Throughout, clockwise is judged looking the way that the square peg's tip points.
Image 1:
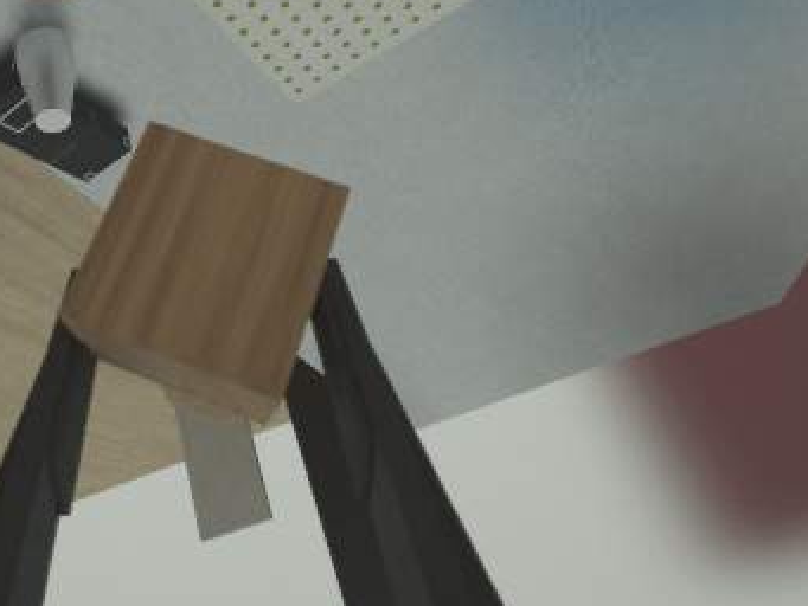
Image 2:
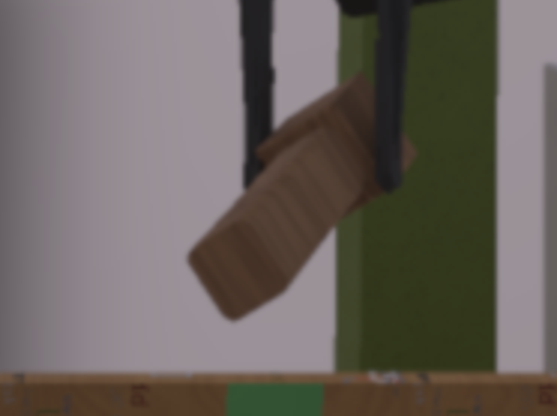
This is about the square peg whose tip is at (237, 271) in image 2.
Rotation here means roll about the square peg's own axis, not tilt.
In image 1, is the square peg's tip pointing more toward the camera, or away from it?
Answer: away
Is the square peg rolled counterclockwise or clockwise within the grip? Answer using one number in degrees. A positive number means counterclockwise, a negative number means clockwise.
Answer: -23
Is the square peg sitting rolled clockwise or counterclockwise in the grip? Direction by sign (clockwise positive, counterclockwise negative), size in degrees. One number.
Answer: +23
